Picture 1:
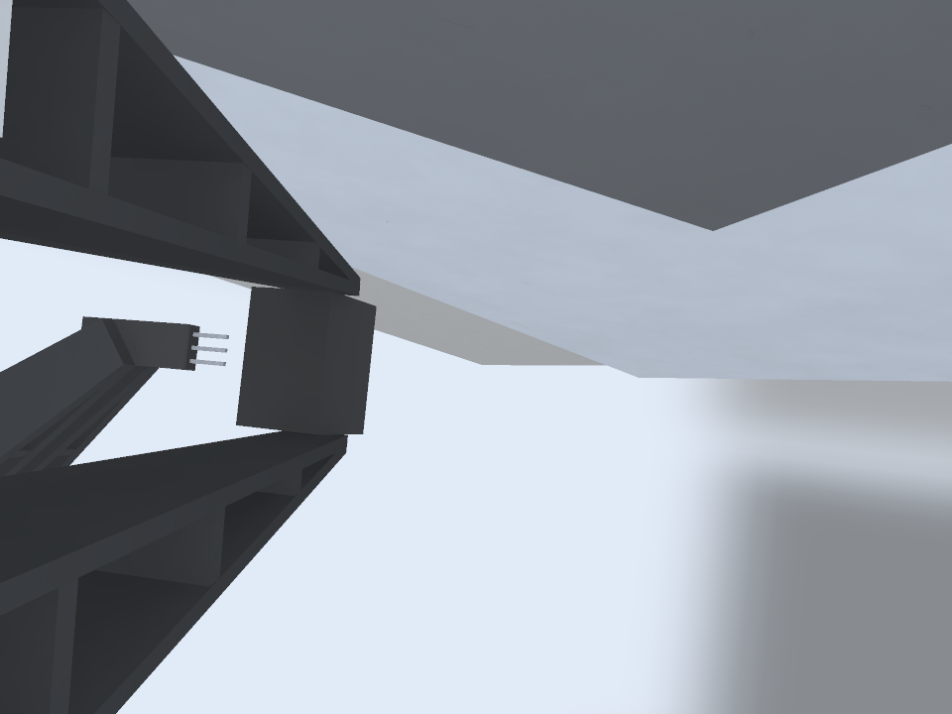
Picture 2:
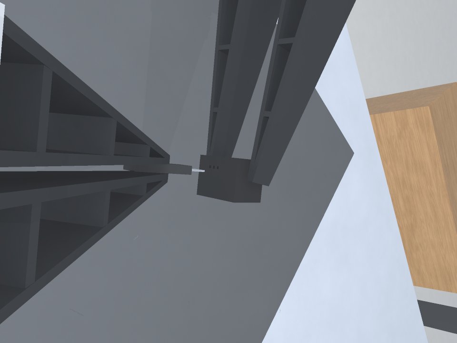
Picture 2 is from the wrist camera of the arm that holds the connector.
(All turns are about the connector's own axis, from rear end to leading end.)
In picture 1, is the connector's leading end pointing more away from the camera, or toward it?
Toward

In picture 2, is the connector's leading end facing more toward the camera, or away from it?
Away
